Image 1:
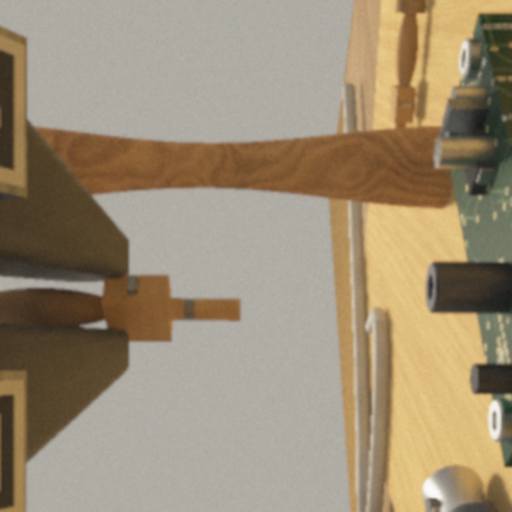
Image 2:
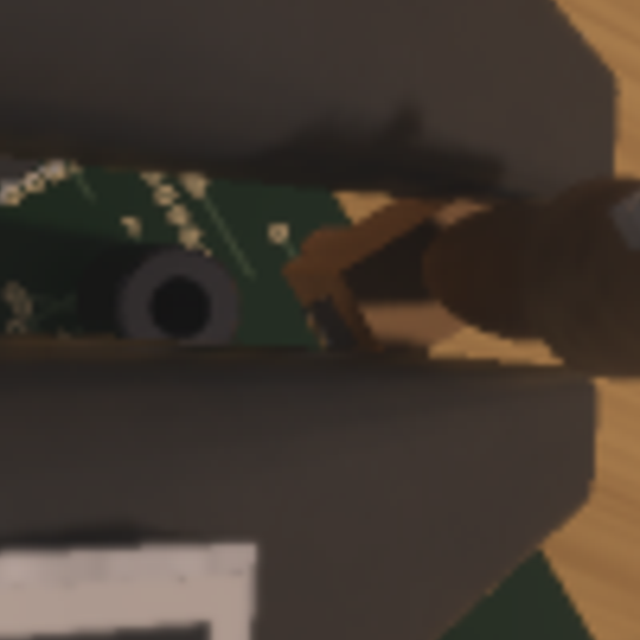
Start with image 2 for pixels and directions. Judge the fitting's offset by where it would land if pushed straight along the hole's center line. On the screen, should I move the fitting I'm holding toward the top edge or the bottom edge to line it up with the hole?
bottom
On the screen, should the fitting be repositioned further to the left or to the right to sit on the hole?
It should be repositioned further to the left.
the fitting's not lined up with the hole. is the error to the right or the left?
to the right
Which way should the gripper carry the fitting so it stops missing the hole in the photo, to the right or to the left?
It should carry it to the left.
